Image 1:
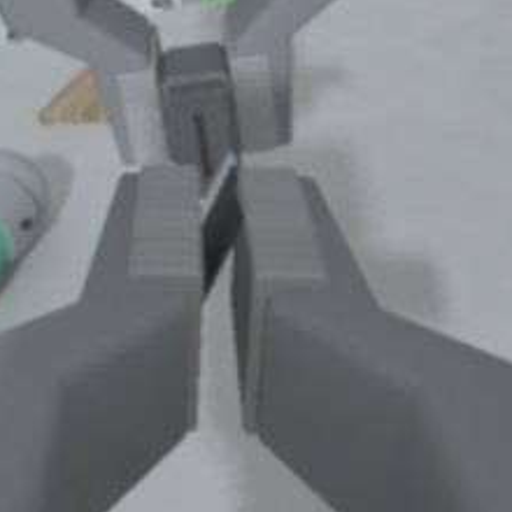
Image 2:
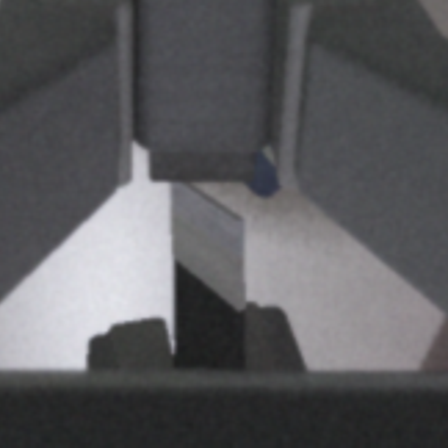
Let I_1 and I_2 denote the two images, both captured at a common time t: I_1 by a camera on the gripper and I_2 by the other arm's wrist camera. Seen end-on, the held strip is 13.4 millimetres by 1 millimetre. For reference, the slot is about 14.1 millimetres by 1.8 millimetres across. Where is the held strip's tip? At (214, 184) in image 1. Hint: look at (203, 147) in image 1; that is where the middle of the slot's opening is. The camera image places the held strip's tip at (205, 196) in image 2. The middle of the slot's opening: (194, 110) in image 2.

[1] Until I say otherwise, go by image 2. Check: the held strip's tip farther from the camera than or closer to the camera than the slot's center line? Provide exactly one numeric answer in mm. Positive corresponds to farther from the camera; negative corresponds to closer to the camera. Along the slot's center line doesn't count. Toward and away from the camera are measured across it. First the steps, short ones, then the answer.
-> Image 2: tip at (205, 196), slot at (194, 110)
Image 1: tip at (214, 184), slot at (203, 147)
Let g be the gap along the axis, d the offset away from image 2's camera, and s the offset to the right in image 2
s ≈ 1.4 mm
In image 2 it looks 9.6 mm out along the axis: 0.8 g - 0.61 d + 0.01 s = 9.6
In image 1 it looks 6.7 mm out along the axis: 0.47 g + 0.87 d - 0.15 s = 6.7
Solving: g = 12.8 mm, d = 1.0 mm
So: 1.0
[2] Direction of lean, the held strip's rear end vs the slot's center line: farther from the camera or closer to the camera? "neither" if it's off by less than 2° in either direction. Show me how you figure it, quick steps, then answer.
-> Tip at (205, 196)
20 mm back along its center line: (207, 364)
If it were straight, that would be at (202, 327)
The difference has a component of 42.5 px closer to the camera
At about 7.63 px/mm, that's 42.5 / 7.63 = 5.6 mm
Its rear end leans asin(5.6 / 20) = 16° that way, so its tip points farther from the camera
So: Closer
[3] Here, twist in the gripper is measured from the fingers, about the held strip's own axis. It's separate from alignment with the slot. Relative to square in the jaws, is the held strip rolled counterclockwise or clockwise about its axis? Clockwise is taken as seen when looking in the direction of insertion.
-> Clockwise
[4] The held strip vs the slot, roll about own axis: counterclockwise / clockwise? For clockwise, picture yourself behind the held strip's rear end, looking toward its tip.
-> Clockwise
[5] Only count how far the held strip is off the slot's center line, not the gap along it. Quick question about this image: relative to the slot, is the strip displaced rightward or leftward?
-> It's displaced rightward.
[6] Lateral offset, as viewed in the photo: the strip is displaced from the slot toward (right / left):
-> Right
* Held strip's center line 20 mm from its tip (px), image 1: (216, 220)
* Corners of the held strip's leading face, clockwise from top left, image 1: (228, 150), (233, 152), (201, 219), (195, 216)
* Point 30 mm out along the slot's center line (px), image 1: (209, 240)
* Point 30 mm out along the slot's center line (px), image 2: (192, 316)
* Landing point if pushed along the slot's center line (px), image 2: (206, 105)
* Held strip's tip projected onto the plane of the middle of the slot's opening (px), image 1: (211, 150)
